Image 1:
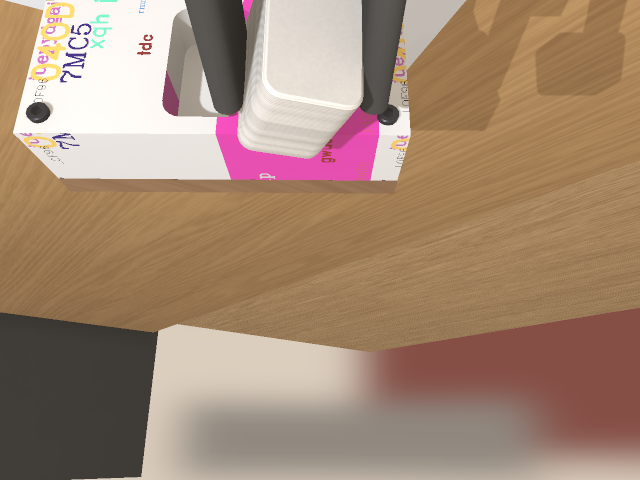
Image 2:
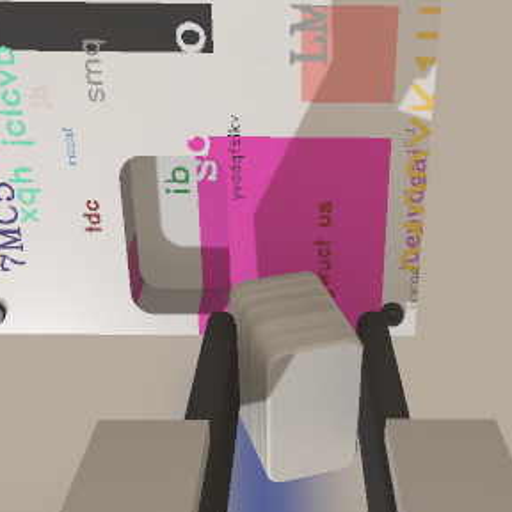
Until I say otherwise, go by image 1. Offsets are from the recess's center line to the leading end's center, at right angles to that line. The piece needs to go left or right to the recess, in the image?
Left

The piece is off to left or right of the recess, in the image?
Right

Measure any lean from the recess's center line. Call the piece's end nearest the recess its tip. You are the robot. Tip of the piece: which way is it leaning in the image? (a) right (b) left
b

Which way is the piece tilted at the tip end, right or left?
Left

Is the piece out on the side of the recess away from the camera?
No

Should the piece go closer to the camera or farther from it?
Farther

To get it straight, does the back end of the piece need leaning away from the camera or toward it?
Away from the camera
